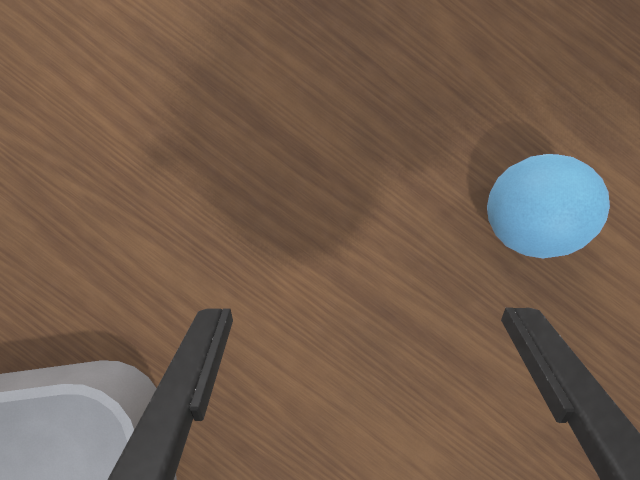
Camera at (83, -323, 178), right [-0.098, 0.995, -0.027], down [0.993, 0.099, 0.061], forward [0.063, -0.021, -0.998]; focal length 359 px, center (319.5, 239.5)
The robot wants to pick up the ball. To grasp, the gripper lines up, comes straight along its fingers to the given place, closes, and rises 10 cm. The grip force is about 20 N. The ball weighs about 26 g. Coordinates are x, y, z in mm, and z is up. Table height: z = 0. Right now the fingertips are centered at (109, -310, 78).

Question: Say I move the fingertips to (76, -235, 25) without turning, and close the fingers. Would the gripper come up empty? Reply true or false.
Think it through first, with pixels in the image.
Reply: Open fingertips: (448, 223) and (631, 221)
Their height above the table: 25 mm
Way in: clear.
The fingers overlap it by 16 mm from their tips.
Width at the pads: 40 mm
Once gripped, the pads press on it about 15° from head-on.
Weight: about 26 g
Center of mass: (543, 206)
The pads can hold that.
Answer: false
